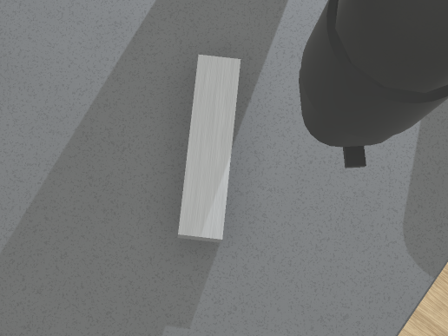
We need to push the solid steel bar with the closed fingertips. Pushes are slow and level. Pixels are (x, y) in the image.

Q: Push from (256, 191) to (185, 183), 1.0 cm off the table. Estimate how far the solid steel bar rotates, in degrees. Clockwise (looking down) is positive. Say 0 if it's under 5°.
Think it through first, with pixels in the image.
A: In the image, it goes mostly left.
The center of mass is at (209, 148).
The push's line passes below the center of mass.
Pushing left, below the center of mass, turns it clockwise.
Answer: 27
